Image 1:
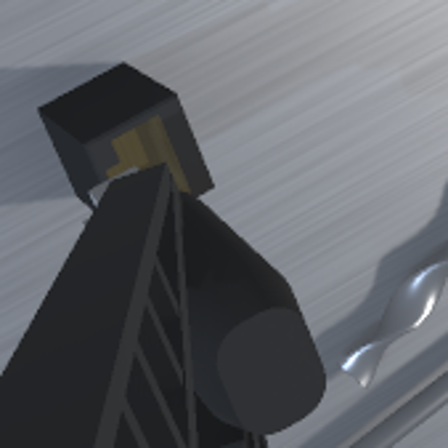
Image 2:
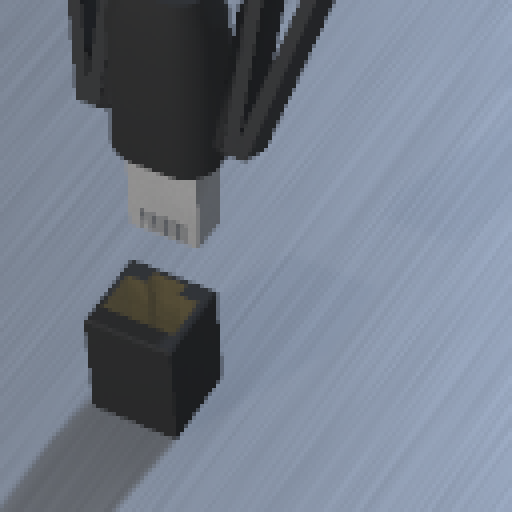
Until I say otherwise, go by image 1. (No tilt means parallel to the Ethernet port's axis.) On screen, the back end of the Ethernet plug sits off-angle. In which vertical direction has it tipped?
Down
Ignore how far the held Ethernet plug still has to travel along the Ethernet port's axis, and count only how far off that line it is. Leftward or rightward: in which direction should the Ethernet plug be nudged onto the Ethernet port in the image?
Rightward
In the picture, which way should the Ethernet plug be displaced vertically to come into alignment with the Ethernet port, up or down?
Up
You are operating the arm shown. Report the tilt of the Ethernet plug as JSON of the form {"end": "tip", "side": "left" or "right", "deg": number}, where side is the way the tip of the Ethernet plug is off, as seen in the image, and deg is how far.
{"end": "tip", "side": "right", "deg": 3}
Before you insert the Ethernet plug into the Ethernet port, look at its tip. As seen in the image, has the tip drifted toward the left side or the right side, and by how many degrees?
The right side, 3 degrees
